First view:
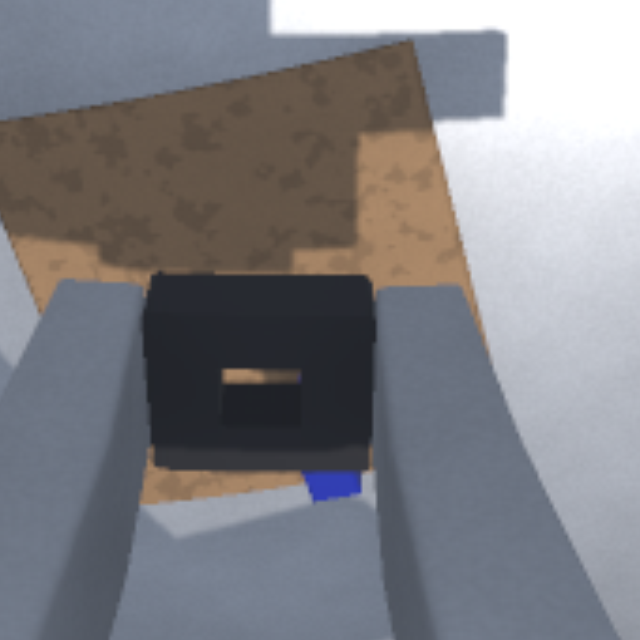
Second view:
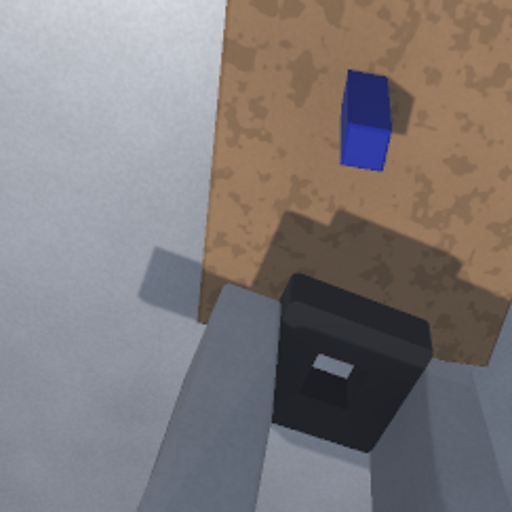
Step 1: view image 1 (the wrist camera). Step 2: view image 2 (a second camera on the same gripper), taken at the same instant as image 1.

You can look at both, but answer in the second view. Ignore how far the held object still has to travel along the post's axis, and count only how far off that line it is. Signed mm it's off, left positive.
4.6 mm
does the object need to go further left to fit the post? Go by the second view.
no
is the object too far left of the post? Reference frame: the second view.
yes
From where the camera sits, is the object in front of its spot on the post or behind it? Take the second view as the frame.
behind
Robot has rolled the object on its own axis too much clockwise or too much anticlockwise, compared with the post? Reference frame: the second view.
clockwise
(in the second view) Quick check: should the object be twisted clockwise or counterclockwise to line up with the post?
counterclockwise
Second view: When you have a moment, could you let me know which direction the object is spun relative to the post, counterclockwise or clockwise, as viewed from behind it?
Clockwise
